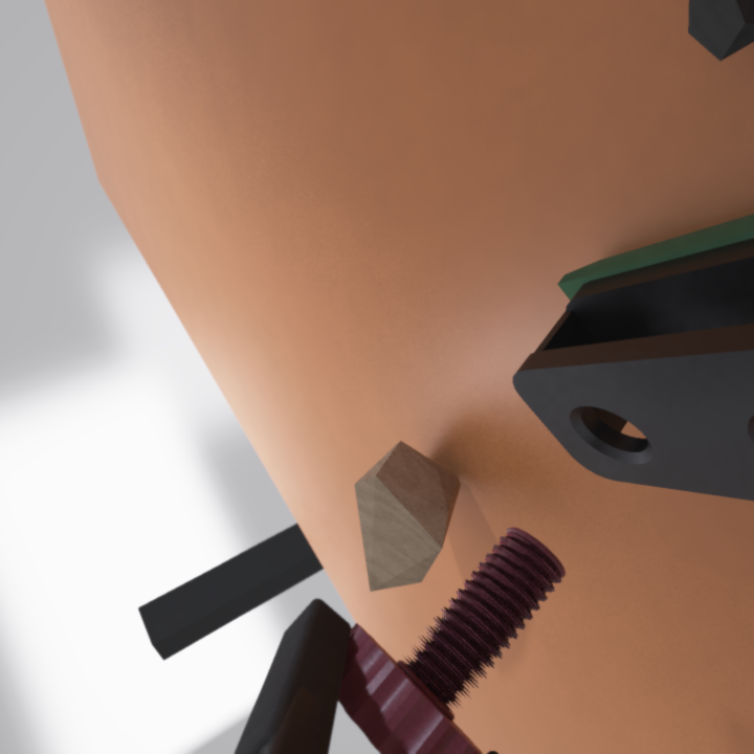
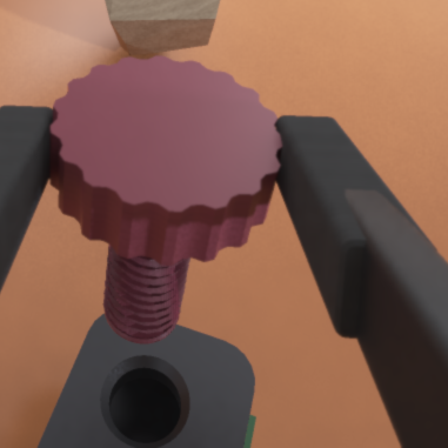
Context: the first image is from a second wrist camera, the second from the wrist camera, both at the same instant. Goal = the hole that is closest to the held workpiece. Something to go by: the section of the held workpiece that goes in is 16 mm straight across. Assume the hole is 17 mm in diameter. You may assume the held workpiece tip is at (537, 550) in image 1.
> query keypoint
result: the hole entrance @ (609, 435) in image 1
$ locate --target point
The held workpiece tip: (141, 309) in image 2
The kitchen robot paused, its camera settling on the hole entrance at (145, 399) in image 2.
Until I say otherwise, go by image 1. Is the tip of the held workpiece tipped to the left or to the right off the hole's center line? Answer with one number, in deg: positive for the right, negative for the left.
5

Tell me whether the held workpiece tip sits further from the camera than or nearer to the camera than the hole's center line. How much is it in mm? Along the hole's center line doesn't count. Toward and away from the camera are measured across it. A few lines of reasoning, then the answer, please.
Image 1: tip at (537, 550), hole at (609, 435)
Image 2: tip at (141, 309), hole at (145, 399)
Let g be the gap along the axis, d the offset away from image 1's camera, and s the offset to the right in image 1
s ≈ 0.4 mm
In image 1 it looks 30.5 mm out along the axis: 0.88 g + 0.47 d = 30.5
In image 2 it looks 15.9 mm out along the axis: 0.44 g + 0.84 d - 0.33 s = 15.9
Solving: g = 34.0 mm, d = 1.3 mm
Answer: Further, 1.3 mm

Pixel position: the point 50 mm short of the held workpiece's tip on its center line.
(386, 737)

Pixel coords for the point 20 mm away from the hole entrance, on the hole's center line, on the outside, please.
(567, 500)

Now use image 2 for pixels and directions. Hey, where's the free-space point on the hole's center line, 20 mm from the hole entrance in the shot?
(145, 352)

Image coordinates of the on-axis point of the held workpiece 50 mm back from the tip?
(166, 123)

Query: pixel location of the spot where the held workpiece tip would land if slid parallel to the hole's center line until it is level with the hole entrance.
(141, 393)

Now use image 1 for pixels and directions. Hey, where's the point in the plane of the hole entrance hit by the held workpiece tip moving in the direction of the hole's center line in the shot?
(609, 439)
